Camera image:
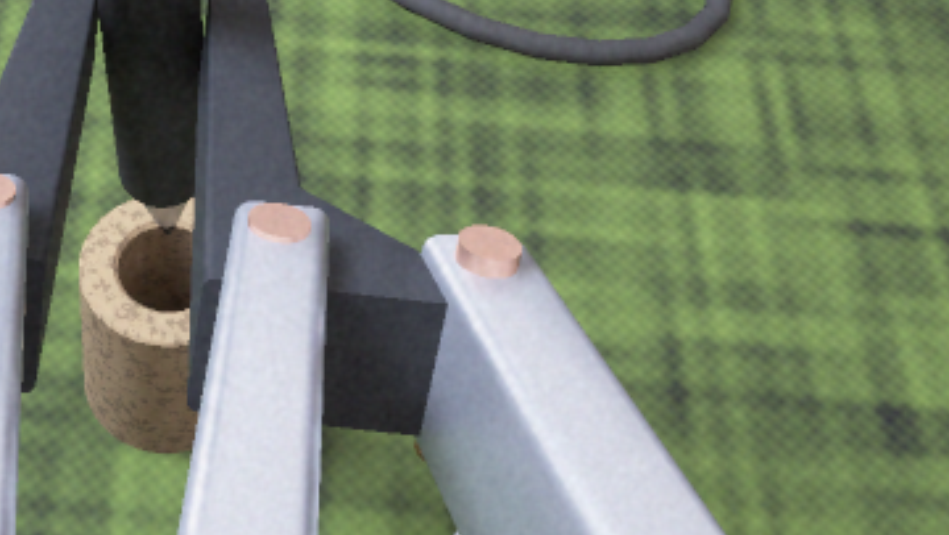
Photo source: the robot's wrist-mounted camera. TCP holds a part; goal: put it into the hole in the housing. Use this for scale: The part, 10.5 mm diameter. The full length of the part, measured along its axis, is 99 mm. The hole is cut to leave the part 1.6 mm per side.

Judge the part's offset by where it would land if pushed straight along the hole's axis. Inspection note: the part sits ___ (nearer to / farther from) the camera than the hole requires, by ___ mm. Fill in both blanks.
Nearer to, 4.1 mm
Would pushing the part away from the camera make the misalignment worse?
No
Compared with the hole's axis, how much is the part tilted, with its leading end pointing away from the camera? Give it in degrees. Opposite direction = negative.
7
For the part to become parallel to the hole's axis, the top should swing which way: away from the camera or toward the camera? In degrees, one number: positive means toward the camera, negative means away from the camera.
-7
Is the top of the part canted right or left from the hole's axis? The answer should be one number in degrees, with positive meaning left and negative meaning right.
3
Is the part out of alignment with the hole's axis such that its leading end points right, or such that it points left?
right
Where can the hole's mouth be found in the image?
(168, 265)
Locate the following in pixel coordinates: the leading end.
(167, 231)
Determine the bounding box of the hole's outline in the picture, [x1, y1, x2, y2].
[117, 223, 219, 309]
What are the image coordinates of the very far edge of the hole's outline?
(169, 223)
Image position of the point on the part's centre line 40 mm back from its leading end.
(153, 51)
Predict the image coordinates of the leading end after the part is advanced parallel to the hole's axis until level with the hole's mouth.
(166, 291)
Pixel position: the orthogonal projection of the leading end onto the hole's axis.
(170, 204)
